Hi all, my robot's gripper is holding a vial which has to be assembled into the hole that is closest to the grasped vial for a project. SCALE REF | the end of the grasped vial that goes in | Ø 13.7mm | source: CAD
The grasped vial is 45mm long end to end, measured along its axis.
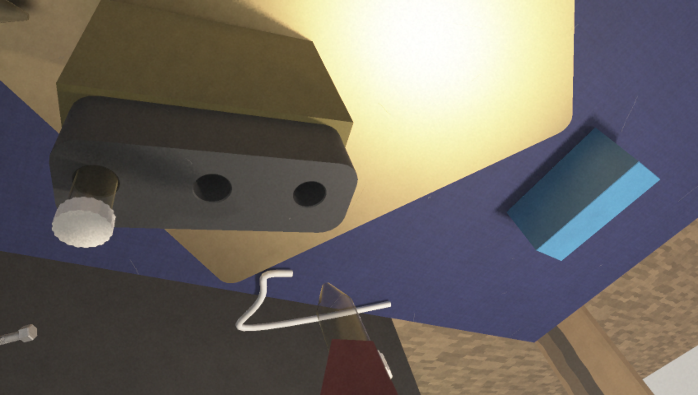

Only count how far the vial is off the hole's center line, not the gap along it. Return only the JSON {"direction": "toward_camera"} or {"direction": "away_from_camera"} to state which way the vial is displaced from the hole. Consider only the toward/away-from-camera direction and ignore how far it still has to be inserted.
{"direction": "away_from_camera"}
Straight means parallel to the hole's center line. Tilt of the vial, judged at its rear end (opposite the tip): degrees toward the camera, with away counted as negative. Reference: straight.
10°
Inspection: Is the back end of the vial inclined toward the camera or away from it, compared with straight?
The back end is inclined 10° toward the camera.
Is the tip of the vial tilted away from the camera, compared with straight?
Yes
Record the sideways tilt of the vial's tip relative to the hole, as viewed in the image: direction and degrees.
Left, 4°
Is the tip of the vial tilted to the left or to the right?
The tip is tilted to the left.
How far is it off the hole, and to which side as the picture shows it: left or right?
3.4 mm to the left
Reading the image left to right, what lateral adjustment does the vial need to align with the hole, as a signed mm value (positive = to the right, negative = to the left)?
+3.4 mm
